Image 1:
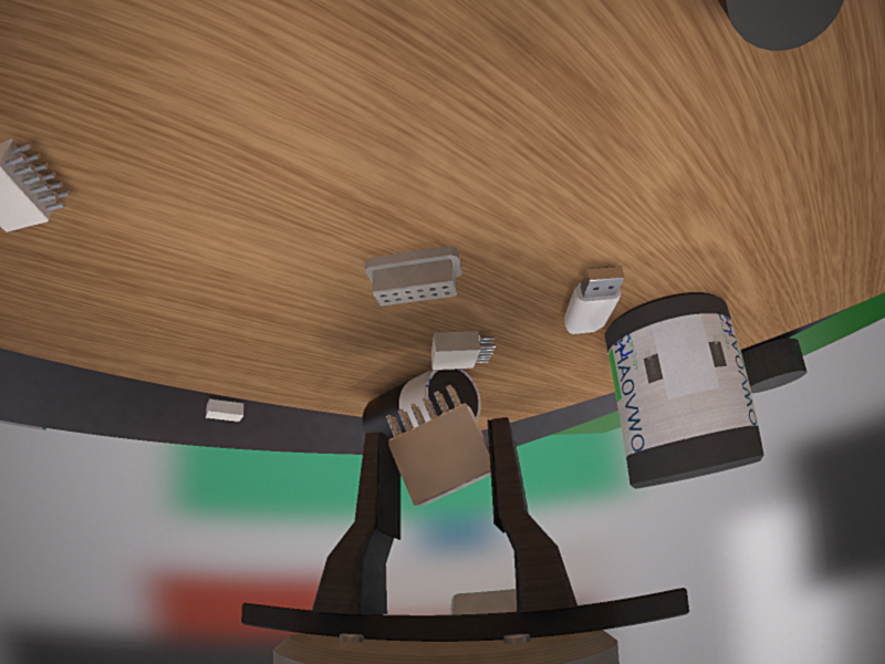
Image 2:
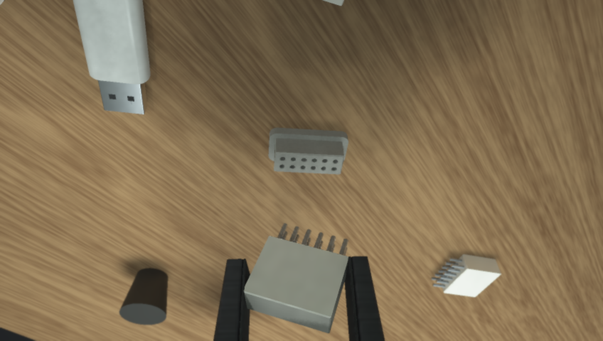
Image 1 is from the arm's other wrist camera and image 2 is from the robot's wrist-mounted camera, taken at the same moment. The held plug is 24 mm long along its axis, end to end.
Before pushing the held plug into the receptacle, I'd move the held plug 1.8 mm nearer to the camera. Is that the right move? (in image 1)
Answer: Not yet. Tilt the held plug's tail end 19° to the left and 4° further from the camera, pivoting on its leading end. Turn it 6° clockwise, as seen from its tail end. Then make that move, and slide it straight in.
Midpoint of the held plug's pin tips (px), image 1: (420, 402)
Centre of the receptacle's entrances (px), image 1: (415, 294)
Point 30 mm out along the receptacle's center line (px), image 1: (420, 398)
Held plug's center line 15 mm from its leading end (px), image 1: (443, 454)
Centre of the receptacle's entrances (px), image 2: (308, 164)
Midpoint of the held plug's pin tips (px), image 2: (315, 236)
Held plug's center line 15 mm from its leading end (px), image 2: (298, 280)
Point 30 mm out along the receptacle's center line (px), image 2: (312, 237)
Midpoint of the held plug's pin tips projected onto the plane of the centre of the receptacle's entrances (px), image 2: (310, 160)
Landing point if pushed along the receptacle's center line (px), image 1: (414, 297)
